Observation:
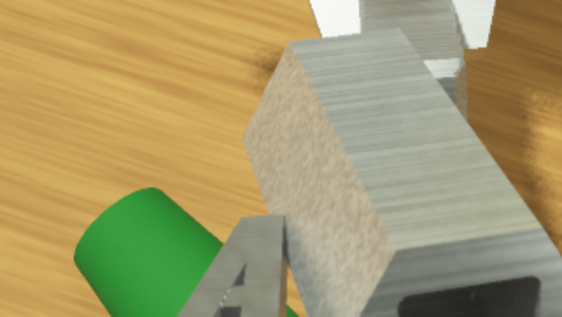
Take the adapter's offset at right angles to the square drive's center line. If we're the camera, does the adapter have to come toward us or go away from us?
away from us

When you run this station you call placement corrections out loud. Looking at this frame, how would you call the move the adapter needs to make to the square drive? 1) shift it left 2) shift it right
2

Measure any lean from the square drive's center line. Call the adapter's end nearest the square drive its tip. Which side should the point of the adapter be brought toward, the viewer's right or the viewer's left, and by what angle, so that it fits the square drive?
The viewer's right, 12°

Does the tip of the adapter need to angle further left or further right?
Further right

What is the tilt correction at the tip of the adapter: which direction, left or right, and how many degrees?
Right, 12°
